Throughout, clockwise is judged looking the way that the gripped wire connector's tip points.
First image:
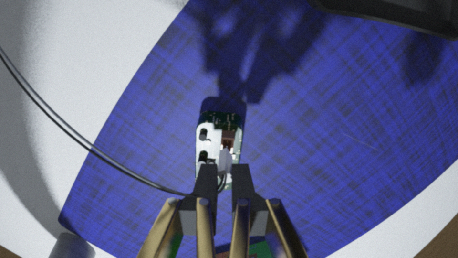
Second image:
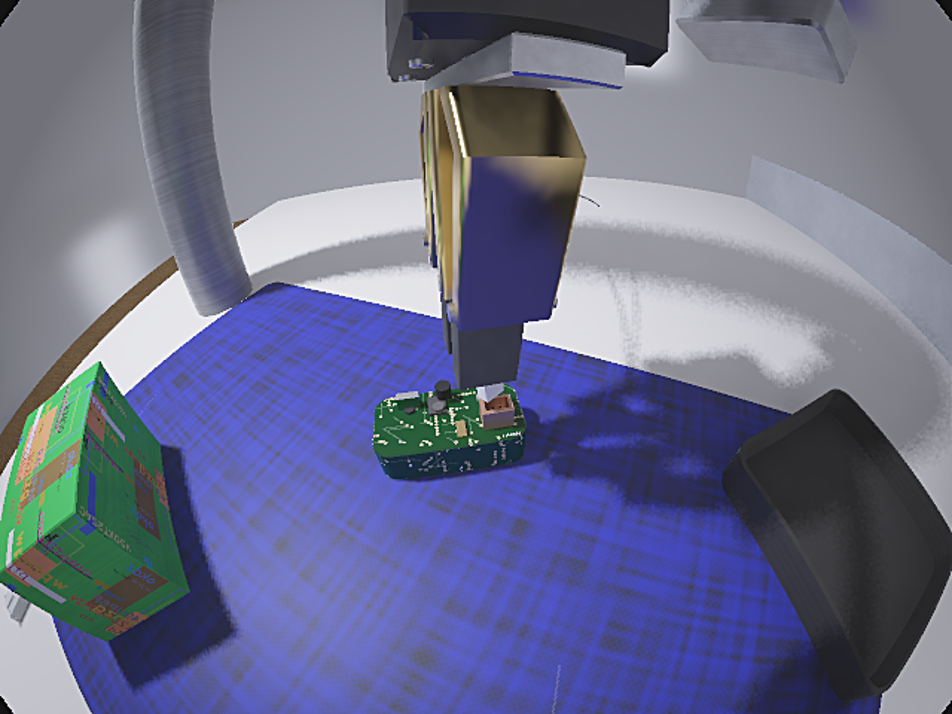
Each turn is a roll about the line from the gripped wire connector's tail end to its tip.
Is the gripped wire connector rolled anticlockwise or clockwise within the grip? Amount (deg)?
Anticlockwise, 27°
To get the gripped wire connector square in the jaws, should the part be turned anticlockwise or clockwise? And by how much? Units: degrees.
Clockwise, 27°
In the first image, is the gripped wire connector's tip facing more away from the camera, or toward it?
Away
